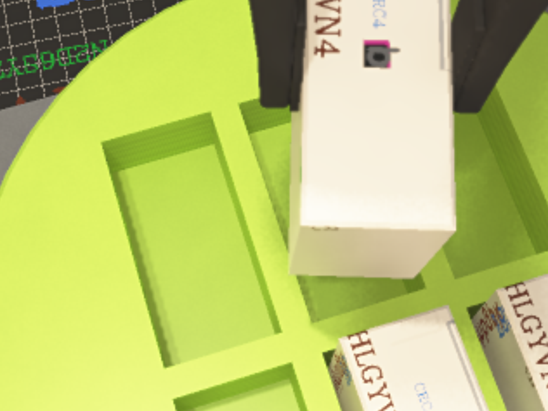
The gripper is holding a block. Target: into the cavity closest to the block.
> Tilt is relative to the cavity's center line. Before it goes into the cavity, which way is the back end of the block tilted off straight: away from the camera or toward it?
The back end is tilted 5° toward the camera.

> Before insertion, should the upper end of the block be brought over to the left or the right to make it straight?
left

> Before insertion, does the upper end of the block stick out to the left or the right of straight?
right

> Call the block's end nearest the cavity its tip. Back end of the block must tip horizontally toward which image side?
Left

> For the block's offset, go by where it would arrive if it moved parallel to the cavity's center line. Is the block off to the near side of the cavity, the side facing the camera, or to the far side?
near

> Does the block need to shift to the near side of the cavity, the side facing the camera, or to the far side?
far

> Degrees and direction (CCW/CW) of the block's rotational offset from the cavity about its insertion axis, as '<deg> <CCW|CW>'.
19 CW

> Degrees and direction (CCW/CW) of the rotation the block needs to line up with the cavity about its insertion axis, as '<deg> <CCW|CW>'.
19 CCW

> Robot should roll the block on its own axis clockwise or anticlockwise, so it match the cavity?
anticlockwise

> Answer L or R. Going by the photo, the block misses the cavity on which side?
R

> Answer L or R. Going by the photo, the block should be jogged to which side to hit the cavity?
L
